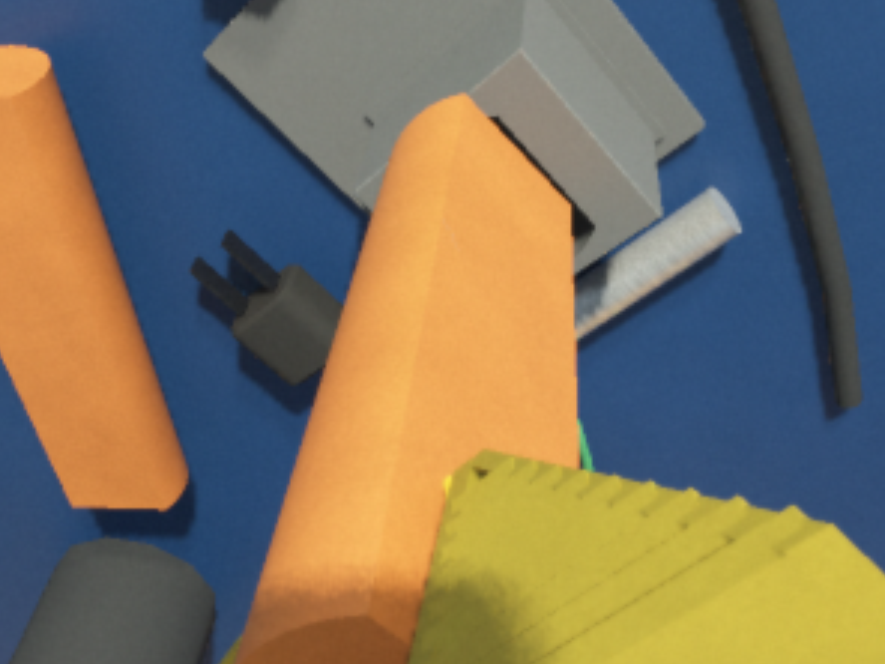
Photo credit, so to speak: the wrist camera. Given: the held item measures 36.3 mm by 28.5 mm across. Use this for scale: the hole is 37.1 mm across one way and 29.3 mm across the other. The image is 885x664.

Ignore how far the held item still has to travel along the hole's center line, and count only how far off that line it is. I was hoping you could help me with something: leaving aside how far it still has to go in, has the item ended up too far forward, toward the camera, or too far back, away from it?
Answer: forward
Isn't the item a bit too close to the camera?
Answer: Yes
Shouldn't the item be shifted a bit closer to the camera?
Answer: No
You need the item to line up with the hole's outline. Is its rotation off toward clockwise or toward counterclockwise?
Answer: It's off toward counterclockwise.
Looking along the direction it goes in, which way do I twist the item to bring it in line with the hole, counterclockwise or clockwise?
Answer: Twist it 2° clockwise.
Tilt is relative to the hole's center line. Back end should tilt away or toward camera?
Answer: away
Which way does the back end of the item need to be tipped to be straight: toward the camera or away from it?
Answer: The back end needs to be tipped away from the camera.
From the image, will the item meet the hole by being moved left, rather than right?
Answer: No
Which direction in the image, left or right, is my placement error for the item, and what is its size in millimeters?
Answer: Left, 5.5 mm
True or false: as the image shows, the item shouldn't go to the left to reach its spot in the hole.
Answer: True
